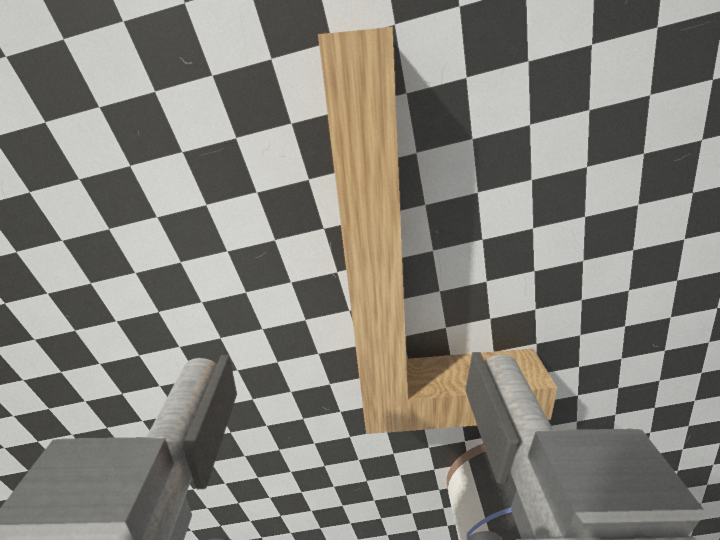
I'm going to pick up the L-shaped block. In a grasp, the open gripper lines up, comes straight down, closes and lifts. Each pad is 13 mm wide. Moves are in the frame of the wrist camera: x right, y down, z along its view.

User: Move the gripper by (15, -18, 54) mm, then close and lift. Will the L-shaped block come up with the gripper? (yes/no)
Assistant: yes

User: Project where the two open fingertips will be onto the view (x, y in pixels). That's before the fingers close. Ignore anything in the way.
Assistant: (316, 291) and (468, 289)

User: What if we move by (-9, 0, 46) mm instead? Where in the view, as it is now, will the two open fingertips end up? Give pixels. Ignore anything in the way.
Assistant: (249, 341) and (410, 339)

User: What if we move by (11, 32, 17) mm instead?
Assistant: (290, 466) and (489, 462)

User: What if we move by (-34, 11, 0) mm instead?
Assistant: (99, 419) and (335, 415)

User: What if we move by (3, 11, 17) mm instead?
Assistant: (262, 397) and (462, 394)

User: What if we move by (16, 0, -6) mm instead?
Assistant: (294, 381) and (543, 377)

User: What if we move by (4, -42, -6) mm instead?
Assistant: (242, 205) and (490, 204)
